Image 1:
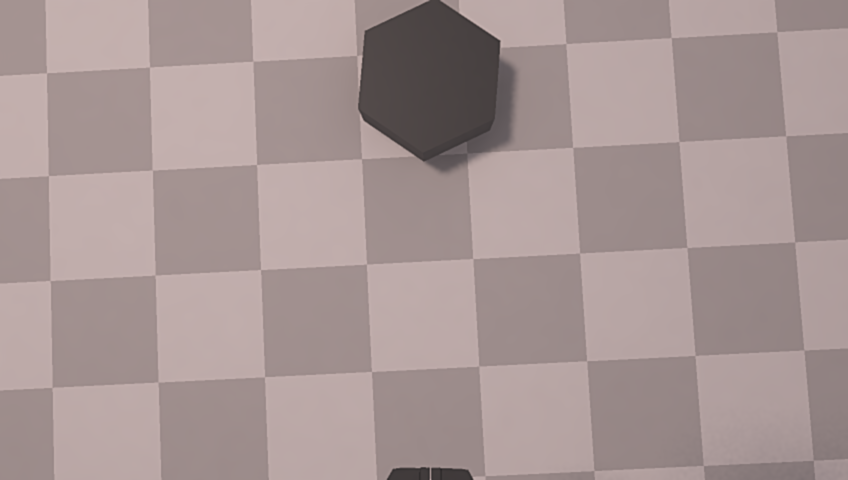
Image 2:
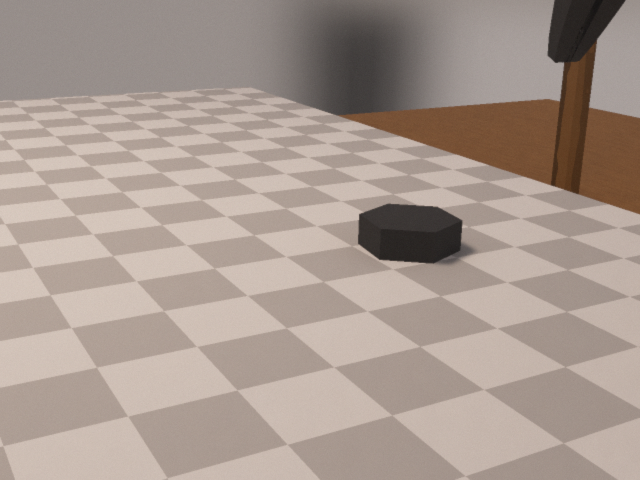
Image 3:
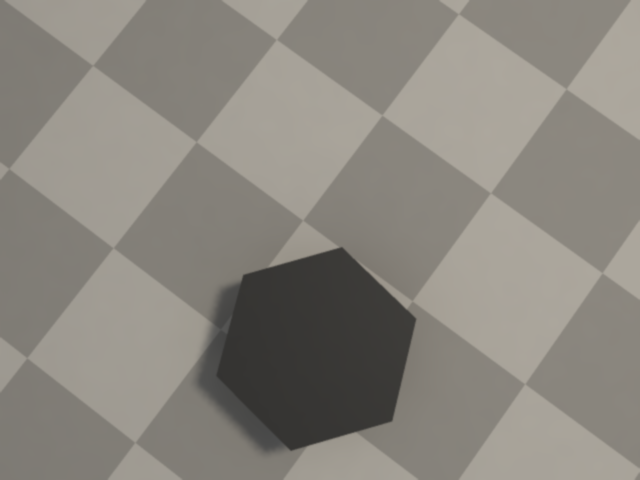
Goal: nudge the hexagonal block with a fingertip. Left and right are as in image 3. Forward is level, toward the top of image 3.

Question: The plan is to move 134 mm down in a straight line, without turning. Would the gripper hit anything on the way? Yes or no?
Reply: No
